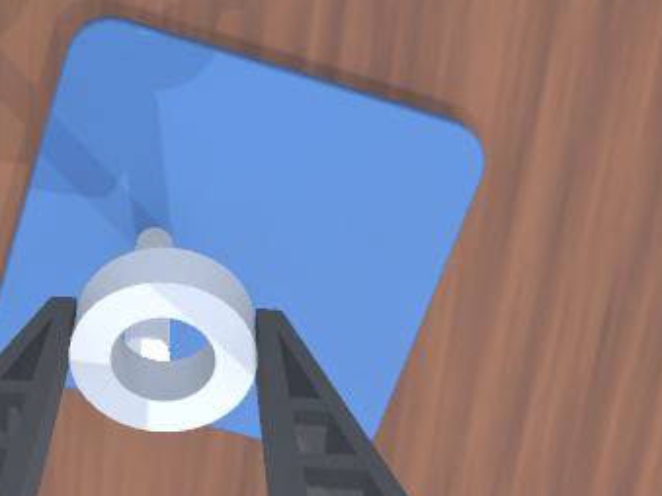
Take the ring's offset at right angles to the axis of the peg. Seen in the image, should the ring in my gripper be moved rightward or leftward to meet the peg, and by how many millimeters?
Leftward, 3 mm
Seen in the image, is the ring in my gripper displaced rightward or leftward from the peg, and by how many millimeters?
Rightward, 3 mm
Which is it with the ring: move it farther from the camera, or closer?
Move it farther from the camera, 13 mm.
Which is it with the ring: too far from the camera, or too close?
Too close to the camera, 13 mm.
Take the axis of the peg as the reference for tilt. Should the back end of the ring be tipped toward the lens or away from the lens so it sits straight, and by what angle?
Toward the lens, 10°
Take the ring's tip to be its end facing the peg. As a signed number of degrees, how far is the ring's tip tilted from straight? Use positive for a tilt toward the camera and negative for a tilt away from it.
+10°
